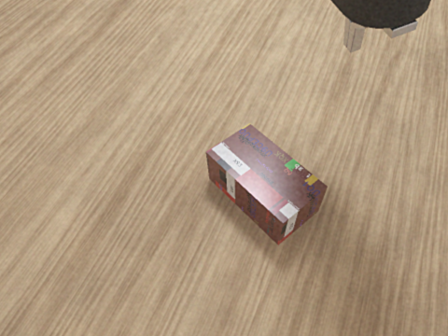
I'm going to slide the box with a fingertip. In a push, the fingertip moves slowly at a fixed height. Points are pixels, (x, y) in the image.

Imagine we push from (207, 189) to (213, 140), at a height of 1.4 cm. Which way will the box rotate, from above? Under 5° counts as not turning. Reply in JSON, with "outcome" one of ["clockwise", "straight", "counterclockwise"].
{"outcome": "clockwise"}
